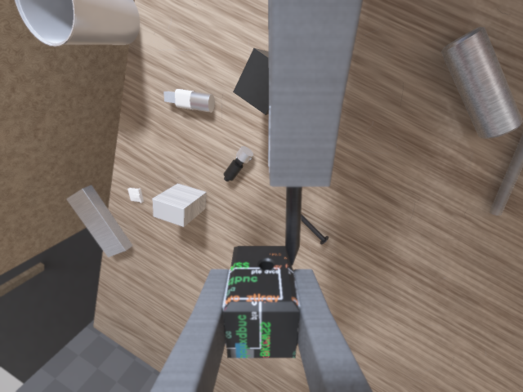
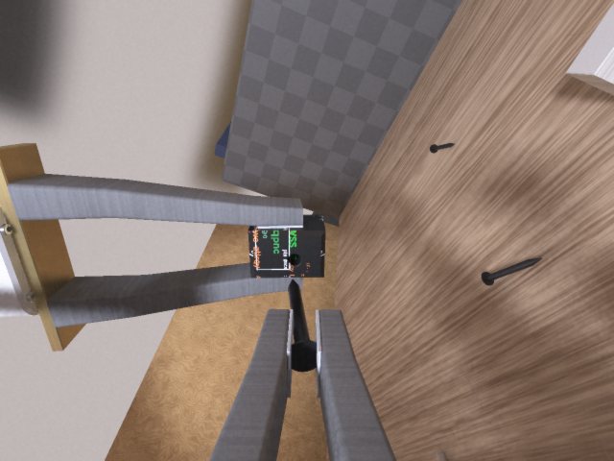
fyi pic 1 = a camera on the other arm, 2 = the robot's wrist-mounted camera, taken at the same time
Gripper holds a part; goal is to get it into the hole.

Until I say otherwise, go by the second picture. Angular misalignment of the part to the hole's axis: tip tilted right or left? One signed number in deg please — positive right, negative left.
-5
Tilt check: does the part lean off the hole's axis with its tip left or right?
left
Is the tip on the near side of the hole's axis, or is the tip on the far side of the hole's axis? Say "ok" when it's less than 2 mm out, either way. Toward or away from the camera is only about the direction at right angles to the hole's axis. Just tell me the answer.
far side
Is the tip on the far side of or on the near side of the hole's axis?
far side
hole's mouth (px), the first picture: (266, 264)
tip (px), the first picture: (291, 264)
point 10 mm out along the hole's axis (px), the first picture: (266, 244)
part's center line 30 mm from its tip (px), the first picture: (293, 195)
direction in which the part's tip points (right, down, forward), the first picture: [0.01, 0.94, 0.33]
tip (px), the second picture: (292, 279)
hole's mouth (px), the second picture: (294, 260)
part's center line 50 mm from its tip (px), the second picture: (303, 350)
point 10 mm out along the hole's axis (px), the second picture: (294, 270)
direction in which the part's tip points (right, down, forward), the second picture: [-0.12, -0.35, 0.93]
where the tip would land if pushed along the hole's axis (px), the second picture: (292, 279)
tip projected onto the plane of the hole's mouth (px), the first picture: (291, 265)
